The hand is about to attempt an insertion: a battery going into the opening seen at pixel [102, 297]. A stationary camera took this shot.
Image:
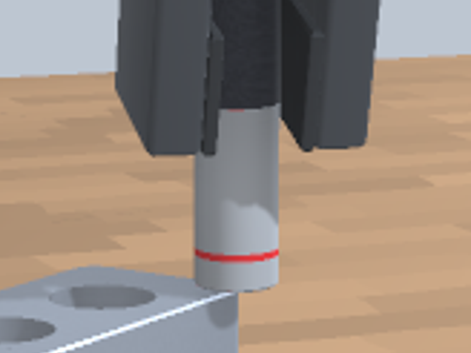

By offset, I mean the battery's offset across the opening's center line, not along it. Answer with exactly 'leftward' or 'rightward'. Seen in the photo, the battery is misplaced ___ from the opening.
rightward
